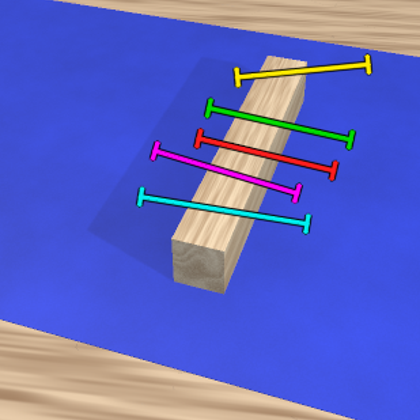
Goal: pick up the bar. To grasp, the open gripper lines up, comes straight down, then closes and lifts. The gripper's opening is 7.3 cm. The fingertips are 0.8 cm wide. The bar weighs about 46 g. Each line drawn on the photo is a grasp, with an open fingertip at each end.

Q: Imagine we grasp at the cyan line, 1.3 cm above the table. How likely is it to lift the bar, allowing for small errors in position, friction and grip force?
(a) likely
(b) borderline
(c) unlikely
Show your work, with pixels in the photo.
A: Open fingertips: [140, 196] and [307, 223]
Way in: clear.
The fingers overlap it by 1.2 cm from their tips.
Width at the pads: 2.1 cm
Once gripped, the pads press on it about 5° from head-on.
Weight: about 46 g
Center of mass: [249, 157], 3.8 cm horizontally from the middle of where it's gripped
The pads can hold that.
Answer: a
